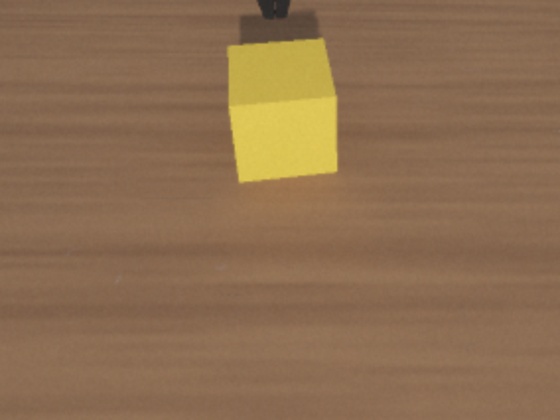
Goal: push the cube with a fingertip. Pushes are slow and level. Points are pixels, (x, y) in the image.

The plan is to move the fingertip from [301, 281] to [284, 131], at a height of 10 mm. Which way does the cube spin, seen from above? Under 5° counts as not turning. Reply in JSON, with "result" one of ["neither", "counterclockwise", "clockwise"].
{"result": "neither"}
